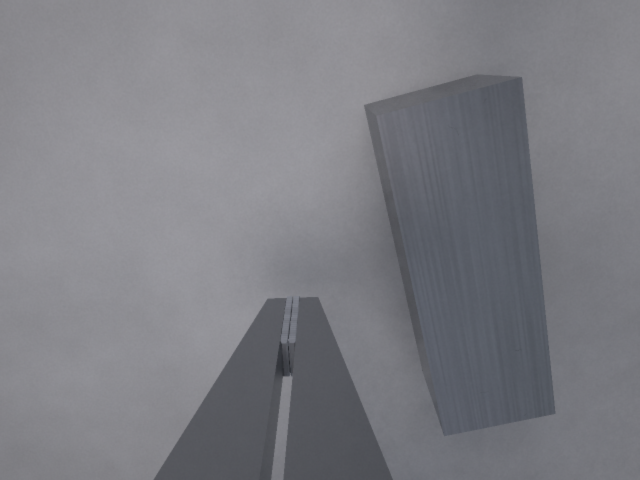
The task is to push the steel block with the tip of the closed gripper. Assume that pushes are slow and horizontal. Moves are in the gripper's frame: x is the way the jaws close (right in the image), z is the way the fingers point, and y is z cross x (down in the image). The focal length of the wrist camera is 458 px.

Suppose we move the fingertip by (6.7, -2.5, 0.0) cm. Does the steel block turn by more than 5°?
Yes

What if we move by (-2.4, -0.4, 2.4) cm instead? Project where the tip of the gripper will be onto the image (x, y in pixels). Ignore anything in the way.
(228, 269)

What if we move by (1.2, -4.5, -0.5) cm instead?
(330, 162)

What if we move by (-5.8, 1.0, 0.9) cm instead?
(118, 329)

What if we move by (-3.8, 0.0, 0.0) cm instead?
(168, 315)

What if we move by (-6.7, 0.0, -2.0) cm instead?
(34, 357)

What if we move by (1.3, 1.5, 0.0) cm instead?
(337, 353)

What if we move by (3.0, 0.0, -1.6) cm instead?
(403, 337)
